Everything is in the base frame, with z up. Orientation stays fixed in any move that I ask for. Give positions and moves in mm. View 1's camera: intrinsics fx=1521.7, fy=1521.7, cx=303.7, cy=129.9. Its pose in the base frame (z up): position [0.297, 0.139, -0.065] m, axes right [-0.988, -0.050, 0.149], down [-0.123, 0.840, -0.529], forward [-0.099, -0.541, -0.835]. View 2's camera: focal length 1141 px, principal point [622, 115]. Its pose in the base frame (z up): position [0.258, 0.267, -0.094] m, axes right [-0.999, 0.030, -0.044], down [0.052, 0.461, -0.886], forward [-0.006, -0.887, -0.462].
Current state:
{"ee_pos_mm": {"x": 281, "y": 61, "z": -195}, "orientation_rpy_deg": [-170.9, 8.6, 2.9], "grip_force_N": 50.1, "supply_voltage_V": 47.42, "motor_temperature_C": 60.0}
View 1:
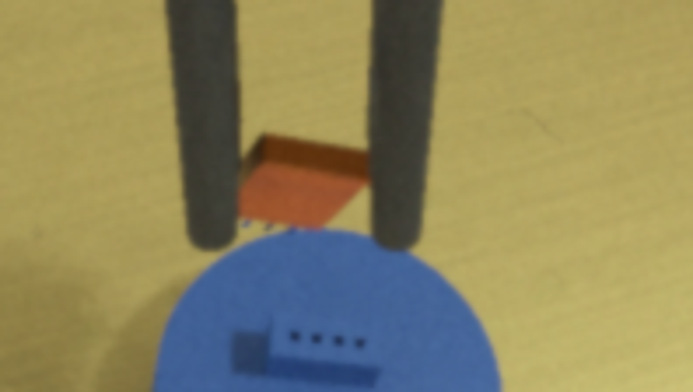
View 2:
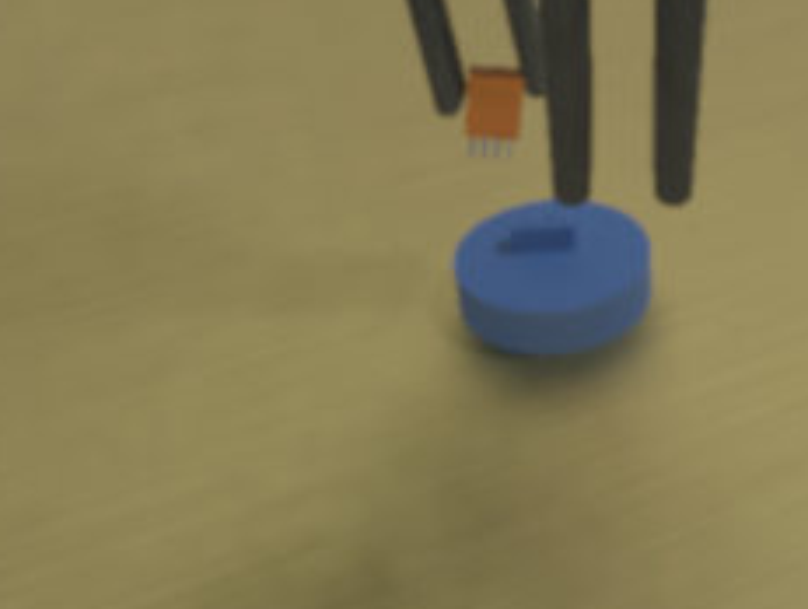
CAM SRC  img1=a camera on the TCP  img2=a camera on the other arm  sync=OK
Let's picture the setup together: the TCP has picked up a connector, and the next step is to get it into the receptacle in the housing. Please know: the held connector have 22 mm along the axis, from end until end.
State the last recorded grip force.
50.1 N

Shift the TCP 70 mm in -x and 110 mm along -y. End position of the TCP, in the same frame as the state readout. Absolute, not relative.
{"x": 211, "y": -49, "z": -195}
